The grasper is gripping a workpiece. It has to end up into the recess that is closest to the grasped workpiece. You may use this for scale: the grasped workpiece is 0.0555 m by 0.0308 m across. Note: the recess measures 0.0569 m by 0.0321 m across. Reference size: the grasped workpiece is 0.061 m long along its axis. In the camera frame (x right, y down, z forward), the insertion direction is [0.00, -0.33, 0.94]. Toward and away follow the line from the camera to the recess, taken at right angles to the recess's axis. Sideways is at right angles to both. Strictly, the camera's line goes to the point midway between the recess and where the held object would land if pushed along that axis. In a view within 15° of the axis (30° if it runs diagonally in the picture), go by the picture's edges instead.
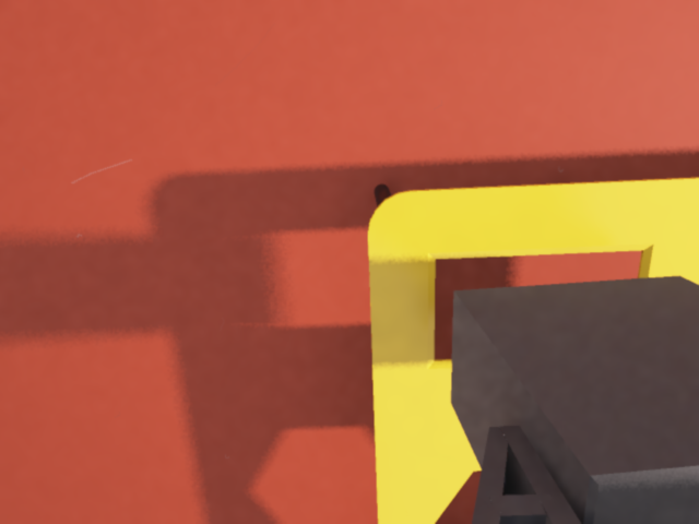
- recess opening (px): (535, 309)
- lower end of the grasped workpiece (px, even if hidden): (560, 339)
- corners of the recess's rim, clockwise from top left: (435, 260), (645, 251), (629, 355), (434, 362)
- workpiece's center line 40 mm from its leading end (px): (671, 447)
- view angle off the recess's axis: 31°
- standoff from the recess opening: 18 mm
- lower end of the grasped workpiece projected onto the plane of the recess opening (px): (535, 309)

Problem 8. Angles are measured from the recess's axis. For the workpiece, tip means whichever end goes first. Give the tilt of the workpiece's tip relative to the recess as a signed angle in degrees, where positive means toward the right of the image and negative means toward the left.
-4°

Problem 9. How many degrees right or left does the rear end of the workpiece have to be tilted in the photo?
4° left.
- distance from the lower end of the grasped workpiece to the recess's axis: 0 mm
